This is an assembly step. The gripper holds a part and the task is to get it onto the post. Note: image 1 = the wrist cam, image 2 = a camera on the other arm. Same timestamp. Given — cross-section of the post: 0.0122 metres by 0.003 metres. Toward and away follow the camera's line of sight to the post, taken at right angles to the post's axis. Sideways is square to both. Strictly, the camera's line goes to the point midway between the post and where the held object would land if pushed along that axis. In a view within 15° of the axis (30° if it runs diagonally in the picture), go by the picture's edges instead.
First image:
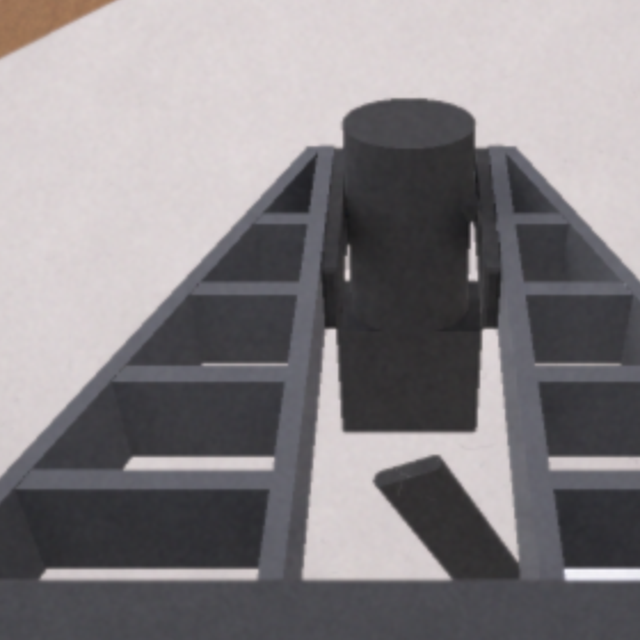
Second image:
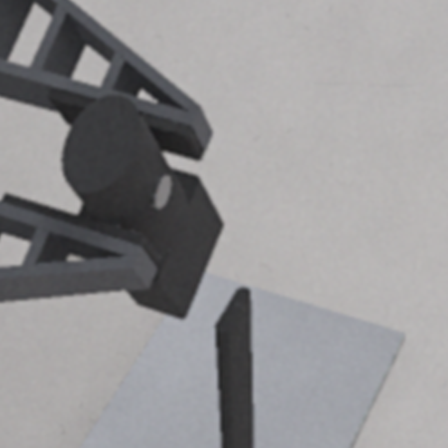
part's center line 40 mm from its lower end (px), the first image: (409, 181)
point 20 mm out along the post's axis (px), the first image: (348, 394)
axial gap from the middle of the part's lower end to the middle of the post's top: 19 mm
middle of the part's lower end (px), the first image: (409, 407)
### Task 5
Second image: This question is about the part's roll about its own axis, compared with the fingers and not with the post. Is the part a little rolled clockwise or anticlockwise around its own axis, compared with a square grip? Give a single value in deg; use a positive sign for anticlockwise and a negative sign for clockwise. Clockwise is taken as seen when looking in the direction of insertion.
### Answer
0
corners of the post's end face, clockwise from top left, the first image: (373, 472), (441, 452), (441, 468), (373, 488)
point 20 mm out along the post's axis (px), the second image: (230, 231)
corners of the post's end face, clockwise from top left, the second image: (238, 285), (253, 289), (227, 334), (211, 329)
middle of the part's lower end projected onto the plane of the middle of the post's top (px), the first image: (463, 481)
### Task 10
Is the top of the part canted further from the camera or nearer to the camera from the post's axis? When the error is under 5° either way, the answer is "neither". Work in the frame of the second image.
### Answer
nearer
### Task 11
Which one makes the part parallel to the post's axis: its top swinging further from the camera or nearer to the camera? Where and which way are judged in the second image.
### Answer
further
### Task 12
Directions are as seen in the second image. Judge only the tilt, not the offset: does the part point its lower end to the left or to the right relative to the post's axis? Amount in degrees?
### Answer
right, 11°
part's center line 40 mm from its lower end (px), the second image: (117, 168)
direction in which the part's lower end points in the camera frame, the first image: [0.00, 0.81, 0.58]
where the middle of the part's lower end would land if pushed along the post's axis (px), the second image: (186, 336)
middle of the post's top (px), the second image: (233, 309)
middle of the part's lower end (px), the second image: (180, 263)
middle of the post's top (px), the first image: (407, 470)
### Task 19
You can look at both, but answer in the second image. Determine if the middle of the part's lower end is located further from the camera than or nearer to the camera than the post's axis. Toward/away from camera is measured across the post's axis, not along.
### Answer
nearer
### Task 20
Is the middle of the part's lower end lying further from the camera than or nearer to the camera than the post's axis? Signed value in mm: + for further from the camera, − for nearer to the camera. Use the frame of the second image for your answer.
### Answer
-6
